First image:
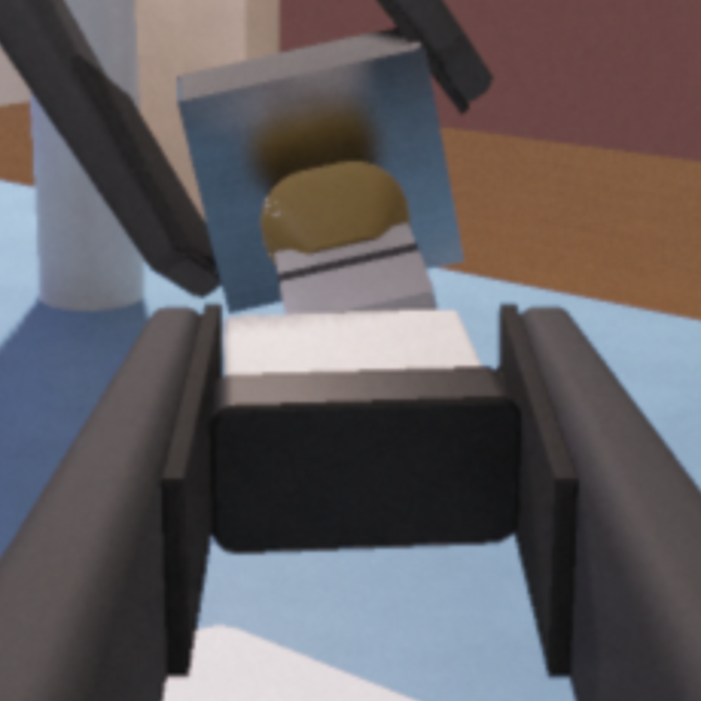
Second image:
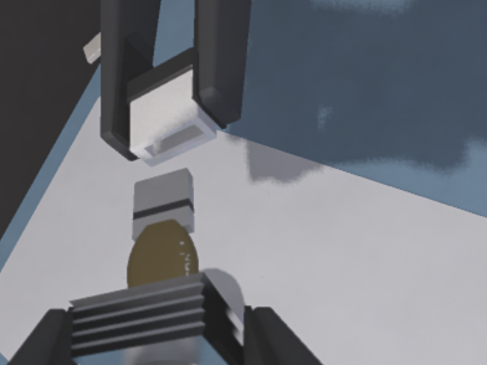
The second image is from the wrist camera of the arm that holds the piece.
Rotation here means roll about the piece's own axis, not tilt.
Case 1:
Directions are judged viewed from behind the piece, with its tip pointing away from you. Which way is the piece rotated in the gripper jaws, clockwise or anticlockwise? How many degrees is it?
24.8° anticlockwise
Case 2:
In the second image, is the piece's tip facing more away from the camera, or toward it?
away
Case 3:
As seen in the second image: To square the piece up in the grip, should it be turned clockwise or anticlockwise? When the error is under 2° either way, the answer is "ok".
clockwise
